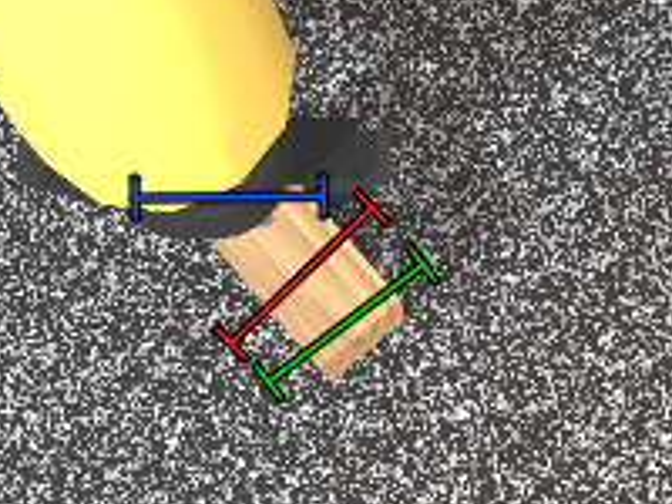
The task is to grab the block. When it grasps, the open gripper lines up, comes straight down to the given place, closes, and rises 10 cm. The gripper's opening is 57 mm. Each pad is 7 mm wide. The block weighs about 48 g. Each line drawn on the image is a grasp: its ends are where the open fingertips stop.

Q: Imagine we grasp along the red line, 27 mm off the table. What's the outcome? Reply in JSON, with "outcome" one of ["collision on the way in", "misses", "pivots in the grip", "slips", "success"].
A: {"outcome": "success"}
